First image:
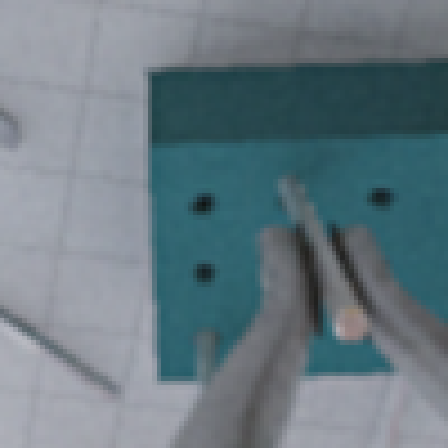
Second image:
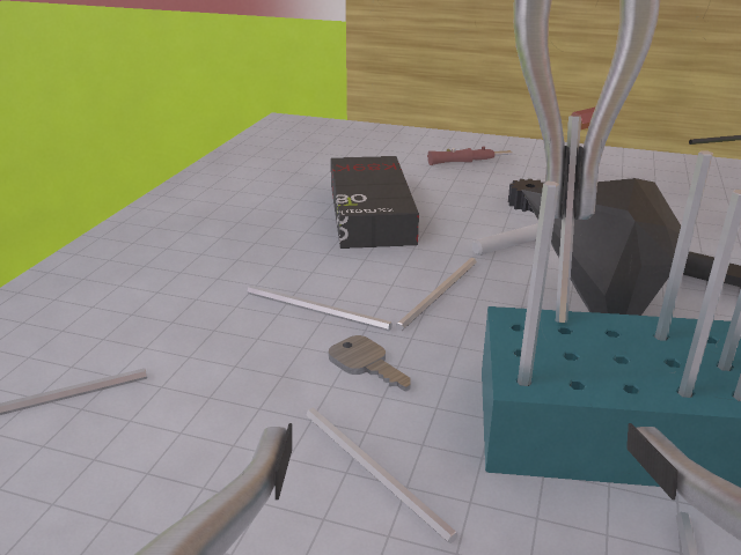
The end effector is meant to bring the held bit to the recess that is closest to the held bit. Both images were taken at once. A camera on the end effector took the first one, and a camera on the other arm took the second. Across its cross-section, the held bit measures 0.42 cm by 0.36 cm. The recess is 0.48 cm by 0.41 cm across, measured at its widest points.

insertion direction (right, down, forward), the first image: [-0.03, -0.40, 0.92]
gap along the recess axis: 1 mm
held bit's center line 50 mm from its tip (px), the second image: (570, 177)
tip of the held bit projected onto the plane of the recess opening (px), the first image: (288, 183)
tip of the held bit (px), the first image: (289, 185)
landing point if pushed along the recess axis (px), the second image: (561, 323)
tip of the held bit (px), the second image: (561, 321)
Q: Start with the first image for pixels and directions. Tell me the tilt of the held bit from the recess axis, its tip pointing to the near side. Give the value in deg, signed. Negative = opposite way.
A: -20
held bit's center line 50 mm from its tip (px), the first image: (327, 271)
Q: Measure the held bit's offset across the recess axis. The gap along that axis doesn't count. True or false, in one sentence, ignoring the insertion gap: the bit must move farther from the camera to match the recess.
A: True, it must move farther from the camera.
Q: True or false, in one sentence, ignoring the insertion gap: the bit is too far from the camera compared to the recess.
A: False, it is not too far from the camera.
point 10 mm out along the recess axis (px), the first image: (300, 235)
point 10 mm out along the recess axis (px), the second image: (569, 305)
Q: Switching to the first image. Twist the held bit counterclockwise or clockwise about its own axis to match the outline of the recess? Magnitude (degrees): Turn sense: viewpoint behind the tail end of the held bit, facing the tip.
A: Hard to tell from this view: probably between 13° clockwise and 23° counterclockwise. I'd look again from closer, or from another side.
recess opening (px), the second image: (565, 330)
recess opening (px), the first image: (293, 201)
